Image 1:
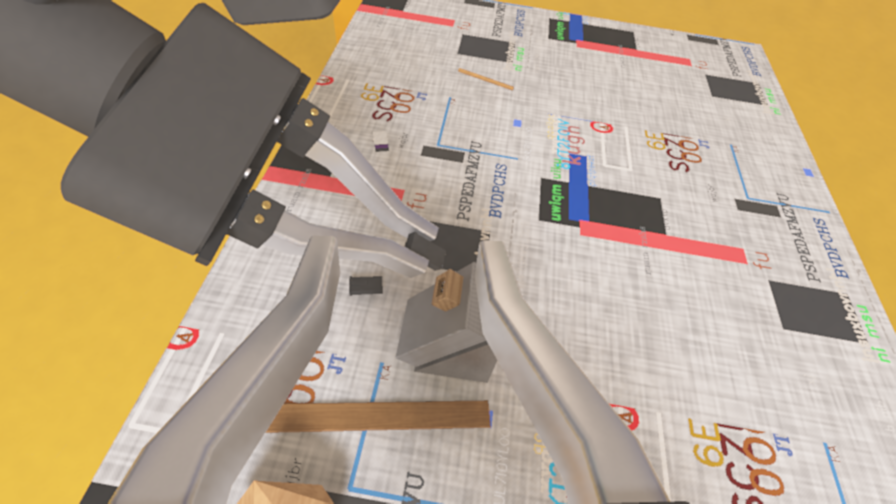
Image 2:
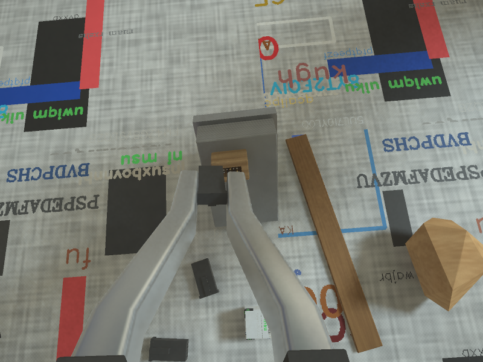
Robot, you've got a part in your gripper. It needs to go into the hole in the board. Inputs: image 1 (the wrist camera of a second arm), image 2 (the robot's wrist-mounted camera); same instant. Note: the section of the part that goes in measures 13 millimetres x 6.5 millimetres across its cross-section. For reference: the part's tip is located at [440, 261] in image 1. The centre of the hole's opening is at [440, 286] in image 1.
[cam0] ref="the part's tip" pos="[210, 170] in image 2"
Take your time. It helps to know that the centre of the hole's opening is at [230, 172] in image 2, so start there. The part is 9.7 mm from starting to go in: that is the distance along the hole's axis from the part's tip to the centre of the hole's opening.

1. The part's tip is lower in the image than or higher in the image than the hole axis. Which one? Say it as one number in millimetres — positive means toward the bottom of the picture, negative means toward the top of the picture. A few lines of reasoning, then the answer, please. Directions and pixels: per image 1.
Leading end at [440, 261], hole at [440, 286]
Gap along the axis ≈ 9.7 mm
Pushed straight in, it lands at [452, 267]
Its miss has a component of 22.4 px toward the top of the picture
Scale that way ≈ 1.56 px/mm
Offset = 22.4 / 1.56 = 14.4 mm
Answer: -14.4

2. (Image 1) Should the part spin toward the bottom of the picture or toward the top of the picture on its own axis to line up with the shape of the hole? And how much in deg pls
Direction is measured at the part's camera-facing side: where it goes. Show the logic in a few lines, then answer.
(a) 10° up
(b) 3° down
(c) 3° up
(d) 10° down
Across its leading end, its midline runs from [438, 270] to [442, 251]
Matched to the hole, that would run from [440, 269] to [441, 252]
So it's rolled about 10° toward the bottom of the picture
Answer: a

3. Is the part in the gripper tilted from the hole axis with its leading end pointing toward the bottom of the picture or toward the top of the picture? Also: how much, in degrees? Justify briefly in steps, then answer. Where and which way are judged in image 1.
Leading end at [440, 261]
20 mm back along its center line: [416, 247]
If it were straight, that would be at [415, 246]
The difference has a component of 0.0 px toward the bottom of the picture
At about 1.64 px/mm, that's 0.0 / 1.64 = 0.0 mm
Its rear end leans asin(0.0 / 20) = 0° that way
Answer: 0°

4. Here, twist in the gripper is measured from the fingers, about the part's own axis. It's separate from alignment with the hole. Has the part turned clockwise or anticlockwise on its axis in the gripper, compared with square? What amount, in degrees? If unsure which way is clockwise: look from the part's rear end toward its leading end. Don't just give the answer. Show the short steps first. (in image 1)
Across its leading end, its midline runs from [438, 270] to [442, 251]
Square in the fingers, that would run from [438, 270] to [442, 251]
So it's rolled about 0°
Answer: 0°

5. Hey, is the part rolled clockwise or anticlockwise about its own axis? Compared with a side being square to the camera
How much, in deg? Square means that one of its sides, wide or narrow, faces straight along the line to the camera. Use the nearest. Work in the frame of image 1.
Anticlockwise, 29°

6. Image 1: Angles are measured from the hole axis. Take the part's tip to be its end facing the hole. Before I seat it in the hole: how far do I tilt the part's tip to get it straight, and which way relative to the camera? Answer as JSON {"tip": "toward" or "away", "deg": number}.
{"tip": "toward", "deg": 7}

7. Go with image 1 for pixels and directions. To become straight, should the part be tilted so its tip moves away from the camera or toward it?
It should be tilted so its tip moves toward the camera.

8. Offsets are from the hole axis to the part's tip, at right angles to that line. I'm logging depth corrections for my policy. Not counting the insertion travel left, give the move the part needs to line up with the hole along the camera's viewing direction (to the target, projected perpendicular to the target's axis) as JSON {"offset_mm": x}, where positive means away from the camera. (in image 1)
{"offset_mm": 1.9}

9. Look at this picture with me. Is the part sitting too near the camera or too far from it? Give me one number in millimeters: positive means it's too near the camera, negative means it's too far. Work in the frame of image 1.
+1.9 mm

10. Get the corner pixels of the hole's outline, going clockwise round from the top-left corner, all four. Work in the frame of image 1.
[438, 279], [445, 276], [442, 293], [435, 297]

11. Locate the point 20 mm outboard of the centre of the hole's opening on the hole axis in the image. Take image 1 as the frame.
[415, 273]

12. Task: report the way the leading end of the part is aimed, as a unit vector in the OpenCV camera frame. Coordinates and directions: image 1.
[0.71, 0.42, 0.56]

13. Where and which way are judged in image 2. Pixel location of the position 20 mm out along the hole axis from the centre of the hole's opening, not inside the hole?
[231, 194]

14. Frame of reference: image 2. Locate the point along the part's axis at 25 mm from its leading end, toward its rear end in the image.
[212, 197]

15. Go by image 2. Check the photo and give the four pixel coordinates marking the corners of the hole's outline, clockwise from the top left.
[218, 168], [241, 166], [242, 175], [220, 177]

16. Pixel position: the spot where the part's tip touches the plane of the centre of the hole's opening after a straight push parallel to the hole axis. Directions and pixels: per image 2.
[210, 160]
